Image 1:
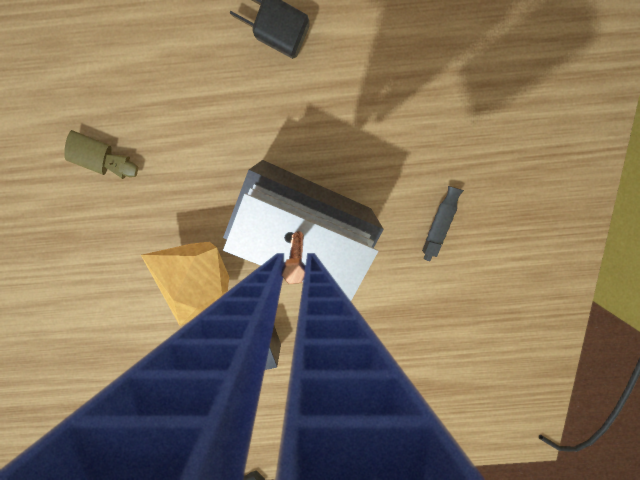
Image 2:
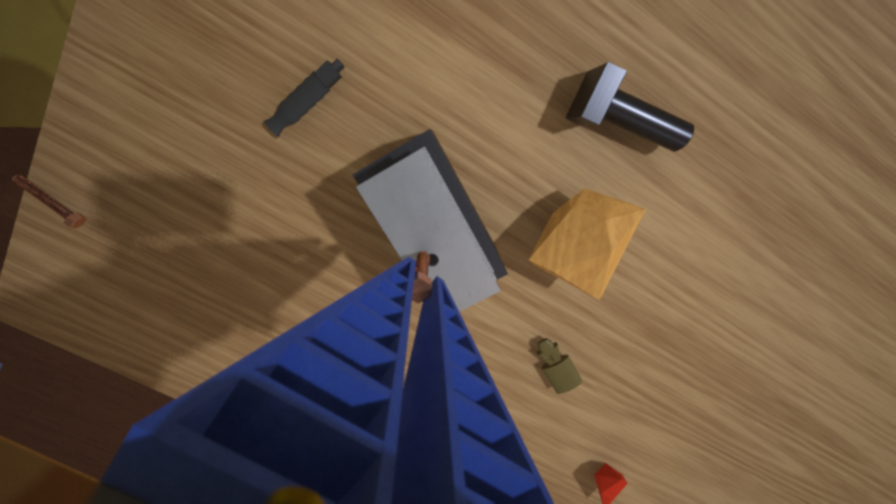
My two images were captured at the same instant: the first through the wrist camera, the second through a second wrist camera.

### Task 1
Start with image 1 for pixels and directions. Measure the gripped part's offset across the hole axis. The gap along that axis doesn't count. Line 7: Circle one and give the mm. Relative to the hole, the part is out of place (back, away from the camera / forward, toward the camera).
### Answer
Forward, toward the camera, 1.8 mm
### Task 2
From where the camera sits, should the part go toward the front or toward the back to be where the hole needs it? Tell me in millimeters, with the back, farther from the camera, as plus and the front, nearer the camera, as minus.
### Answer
+1.8 mm
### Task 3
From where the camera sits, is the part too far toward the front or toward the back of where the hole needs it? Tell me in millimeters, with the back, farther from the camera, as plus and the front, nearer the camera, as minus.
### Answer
-1.8 mm
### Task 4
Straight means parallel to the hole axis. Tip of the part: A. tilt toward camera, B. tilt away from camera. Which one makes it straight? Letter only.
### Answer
B
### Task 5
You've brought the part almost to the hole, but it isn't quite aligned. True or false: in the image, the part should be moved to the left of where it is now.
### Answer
True
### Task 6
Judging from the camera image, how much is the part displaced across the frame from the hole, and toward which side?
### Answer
3.9 mm toward the right
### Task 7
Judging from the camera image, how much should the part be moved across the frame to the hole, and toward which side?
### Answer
3.9 mm toward the left
